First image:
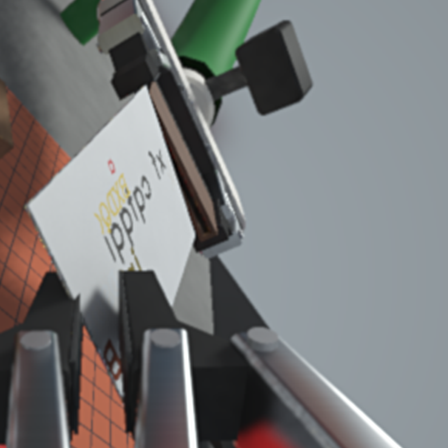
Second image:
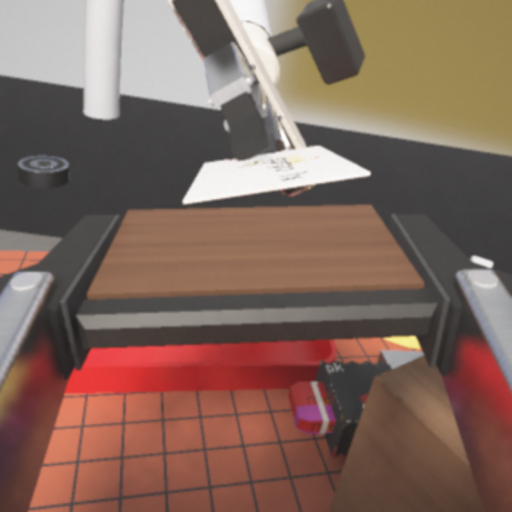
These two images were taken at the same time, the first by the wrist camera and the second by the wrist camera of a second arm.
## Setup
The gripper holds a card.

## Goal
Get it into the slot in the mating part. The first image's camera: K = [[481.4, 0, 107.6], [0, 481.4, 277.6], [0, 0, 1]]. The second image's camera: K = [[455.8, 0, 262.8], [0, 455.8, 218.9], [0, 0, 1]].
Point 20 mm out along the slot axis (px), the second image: (249, 190)
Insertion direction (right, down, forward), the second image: [0.06, 0.43, -0.90]
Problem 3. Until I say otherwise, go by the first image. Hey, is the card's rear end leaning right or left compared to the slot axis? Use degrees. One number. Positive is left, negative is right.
11
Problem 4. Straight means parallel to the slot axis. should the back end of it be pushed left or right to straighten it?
right
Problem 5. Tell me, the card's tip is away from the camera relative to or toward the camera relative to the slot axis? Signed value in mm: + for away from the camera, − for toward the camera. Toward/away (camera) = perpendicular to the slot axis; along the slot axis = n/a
-8
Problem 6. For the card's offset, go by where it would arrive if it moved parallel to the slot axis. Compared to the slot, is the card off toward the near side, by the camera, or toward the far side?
Toward the near side, 8 mm.
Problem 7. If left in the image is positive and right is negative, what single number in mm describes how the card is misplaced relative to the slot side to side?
+2 mm
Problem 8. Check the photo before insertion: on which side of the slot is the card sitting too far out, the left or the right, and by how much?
The left, 2 mm
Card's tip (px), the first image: (171, 165)
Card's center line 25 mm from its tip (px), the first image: (154, 197)
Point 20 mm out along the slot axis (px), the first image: (176, 190)
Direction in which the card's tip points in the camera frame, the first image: [0.30, -0.55, 0.78]
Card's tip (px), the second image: (277, 188)
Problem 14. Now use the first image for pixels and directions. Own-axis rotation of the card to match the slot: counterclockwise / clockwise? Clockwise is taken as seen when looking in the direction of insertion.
Counterclockwise
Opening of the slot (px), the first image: (176, 172)
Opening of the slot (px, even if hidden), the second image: (251, 220)
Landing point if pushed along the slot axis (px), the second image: (283, 213)
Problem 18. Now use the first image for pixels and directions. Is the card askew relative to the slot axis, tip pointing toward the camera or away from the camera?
Toward
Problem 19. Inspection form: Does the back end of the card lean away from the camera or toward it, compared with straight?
The back end leans 5° away from the camera.
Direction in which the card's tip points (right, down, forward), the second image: [0.05, 0.24, -0.97]
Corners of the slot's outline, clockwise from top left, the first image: (140, 106), (146, 103), (209, 231), (204, 233)
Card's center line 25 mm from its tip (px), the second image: (271, 175)
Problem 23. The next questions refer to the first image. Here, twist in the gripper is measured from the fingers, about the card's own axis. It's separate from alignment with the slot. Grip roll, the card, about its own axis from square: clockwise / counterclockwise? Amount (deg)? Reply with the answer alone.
22 degrees counterclockwise
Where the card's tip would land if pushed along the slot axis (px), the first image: (171, 151)
